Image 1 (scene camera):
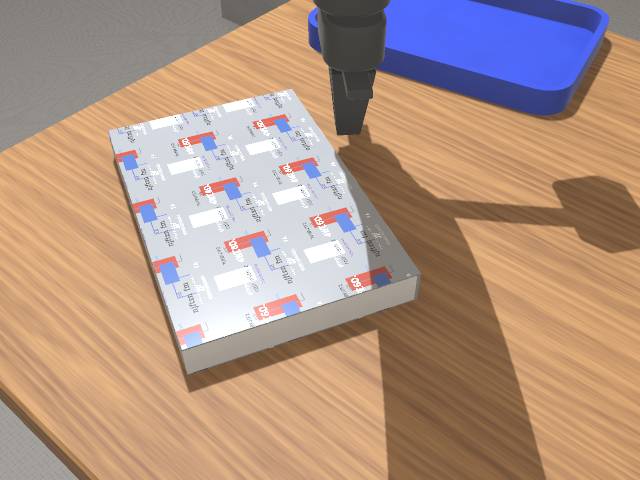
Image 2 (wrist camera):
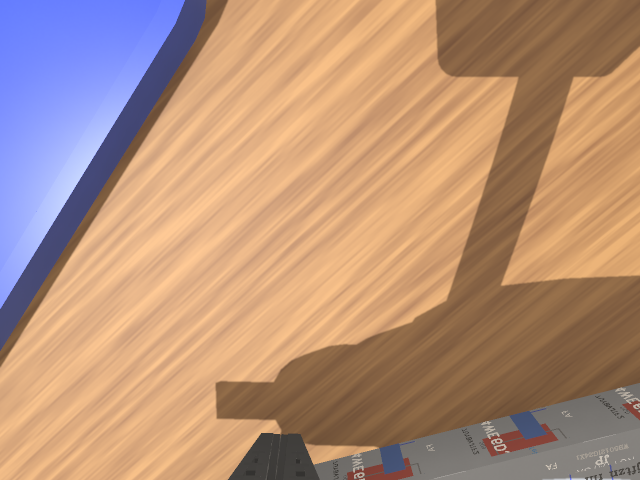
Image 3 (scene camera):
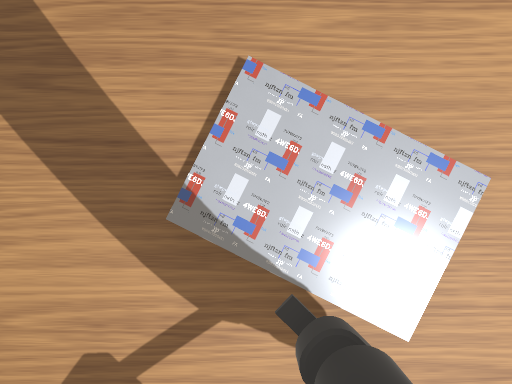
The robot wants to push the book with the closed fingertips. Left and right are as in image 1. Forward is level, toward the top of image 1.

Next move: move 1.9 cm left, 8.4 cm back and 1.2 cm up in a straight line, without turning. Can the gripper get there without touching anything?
No
